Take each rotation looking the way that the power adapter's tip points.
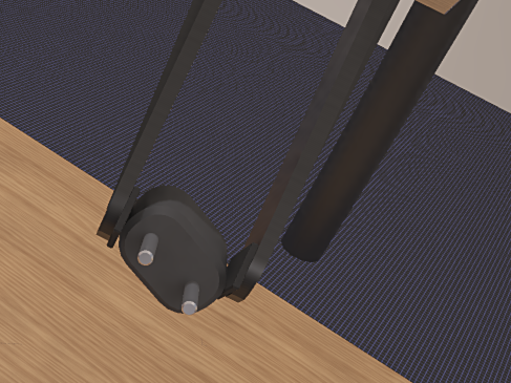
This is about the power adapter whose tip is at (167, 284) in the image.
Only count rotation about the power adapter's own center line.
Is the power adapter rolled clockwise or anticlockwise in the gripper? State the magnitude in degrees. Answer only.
24° anticlockwise
